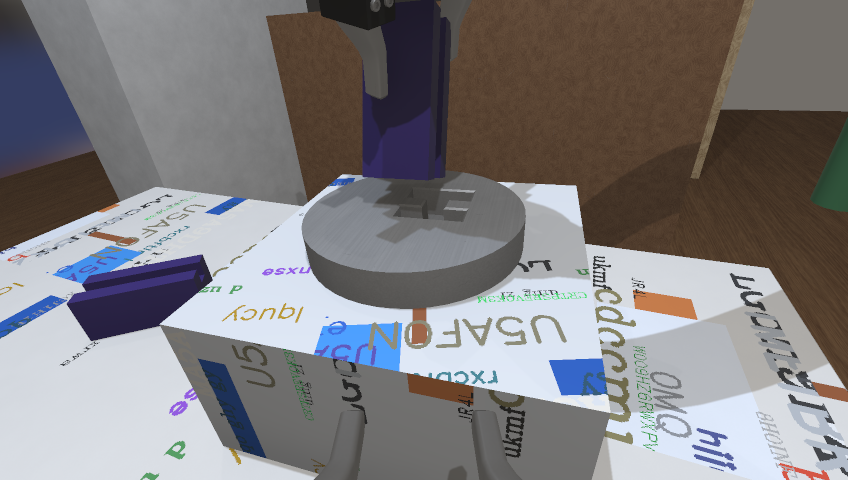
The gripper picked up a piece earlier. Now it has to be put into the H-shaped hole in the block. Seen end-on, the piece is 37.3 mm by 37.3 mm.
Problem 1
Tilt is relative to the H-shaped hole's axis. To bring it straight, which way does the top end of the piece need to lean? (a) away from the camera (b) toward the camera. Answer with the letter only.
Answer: b

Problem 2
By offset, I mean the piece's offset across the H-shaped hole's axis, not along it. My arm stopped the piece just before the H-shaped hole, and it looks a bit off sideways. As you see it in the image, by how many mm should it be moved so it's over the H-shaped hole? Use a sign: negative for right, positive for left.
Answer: -15.5 mm

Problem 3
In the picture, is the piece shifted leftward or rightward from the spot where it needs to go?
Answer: It's shifted leftward.

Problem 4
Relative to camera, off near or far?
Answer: Far

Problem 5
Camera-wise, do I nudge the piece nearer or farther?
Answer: nearer

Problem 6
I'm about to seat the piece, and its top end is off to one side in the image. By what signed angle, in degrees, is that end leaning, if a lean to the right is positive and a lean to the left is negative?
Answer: 6°

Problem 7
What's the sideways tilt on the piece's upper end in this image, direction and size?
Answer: Right, 6°
